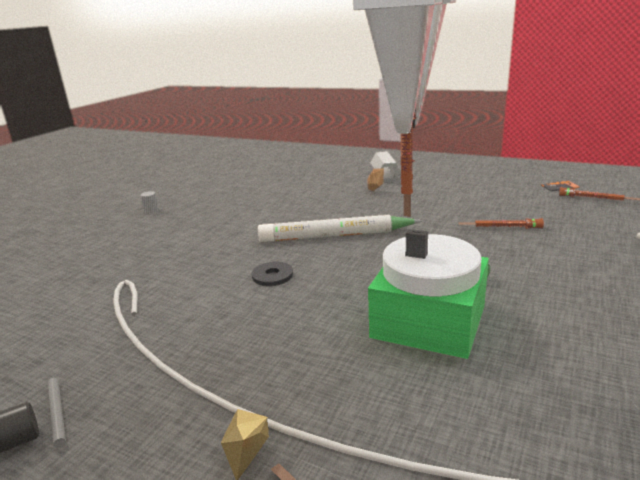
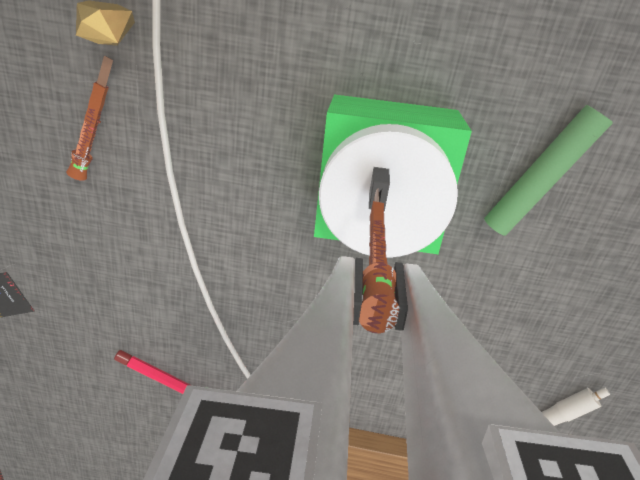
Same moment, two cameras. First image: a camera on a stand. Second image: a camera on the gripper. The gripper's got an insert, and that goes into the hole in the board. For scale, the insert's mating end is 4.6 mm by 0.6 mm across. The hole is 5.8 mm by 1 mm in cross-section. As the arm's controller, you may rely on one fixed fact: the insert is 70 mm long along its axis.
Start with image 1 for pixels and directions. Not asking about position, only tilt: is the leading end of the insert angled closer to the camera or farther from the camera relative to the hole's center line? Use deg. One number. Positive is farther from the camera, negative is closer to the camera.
-0.8
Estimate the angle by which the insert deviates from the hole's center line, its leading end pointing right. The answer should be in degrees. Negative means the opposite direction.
1.0
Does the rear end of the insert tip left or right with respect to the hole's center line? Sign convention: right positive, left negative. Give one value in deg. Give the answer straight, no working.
-1.0
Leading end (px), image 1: (407, 216)
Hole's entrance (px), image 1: (416, 232)
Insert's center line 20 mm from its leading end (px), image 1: (406, 183)
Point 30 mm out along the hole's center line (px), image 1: (417, 183)
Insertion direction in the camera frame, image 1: [0.06, 0.90, 0.42]
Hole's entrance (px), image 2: (379, 196)
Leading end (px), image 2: (376, 193)
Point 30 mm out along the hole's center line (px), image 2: (379, 233)
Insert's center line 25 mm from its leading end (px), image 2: (376, 224)
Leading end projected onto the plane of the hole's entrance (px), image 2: (376, 182)
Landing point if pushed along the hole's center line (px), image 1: (406, 232)
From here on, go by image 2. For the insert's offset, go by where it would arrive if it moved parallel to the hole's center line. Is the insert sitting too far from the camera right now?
No
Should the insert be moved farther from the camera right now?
Yes
